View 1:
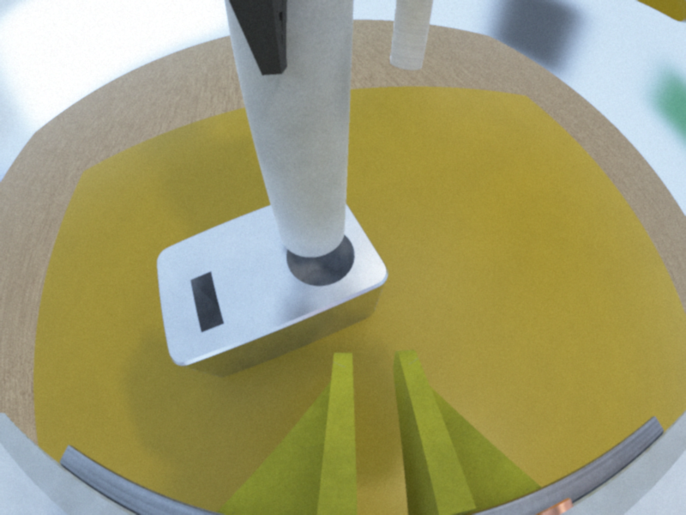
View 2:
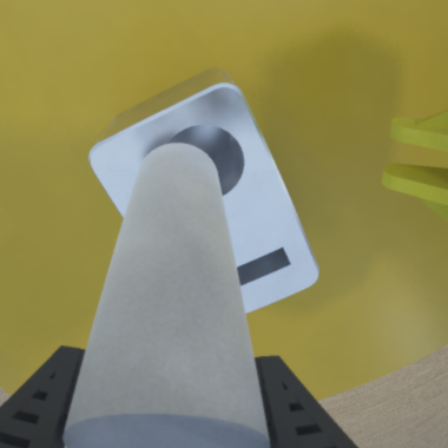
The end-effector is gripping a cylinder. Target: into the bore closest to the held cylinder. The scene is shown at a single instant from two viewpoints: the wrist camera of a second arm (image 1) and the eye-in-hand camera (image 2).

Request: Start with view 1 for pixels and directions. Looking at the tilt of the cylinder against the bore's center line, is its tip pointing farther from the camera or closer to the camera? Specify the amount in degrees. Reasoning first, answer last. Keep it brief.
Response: Tip at (312, 229)
50 mm back along its center line: (301, 142)
If it were straight, that would be at (301, 142)
The difference has a component of 0.0 px farther from the camera
At about 1.65 px/mm, that's 0.0 / 1.65 = 0.0 mm
Its rear end leans asin(0.0 / 50) = 0° that way
So: 0°

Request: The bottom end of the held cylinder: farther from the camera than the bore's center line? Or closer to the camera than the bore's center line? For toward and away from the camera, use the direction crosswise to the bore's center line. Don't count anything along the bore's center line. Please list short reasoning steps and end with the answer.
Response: View 1: tip at (312, 229), bore at (320, 254)
View 2: tip at (177, 181), bore at (203, 164)
Let g be the gap along the axis, d the offset away from view 1's camera, and s the offset to the right in view 1
s ≈ -2.4 mm
In view 1 it looks 12.6 mm out along the axis: 0.51 g + 0.86 d + 0.02 s = 12.6
In view 2 it looks -10.5 mm across the axis (right is positive): -1.0 d - 0.05 s = -10.5
Solving: g = 6.9 mm, d = 10.6 mm
So: Farther
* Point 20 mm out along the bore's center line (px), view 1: (317, 230)
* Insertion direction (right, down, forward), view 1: [-0.02, 0.50, 0.87]
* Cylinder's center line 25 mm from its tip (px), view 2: (176, 213)
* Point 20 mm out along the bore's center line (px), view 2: (205, 186)
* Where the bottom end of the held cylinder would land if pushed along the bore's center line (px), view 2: (178, 174)
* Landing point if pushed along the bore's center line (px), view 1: (313, 236)
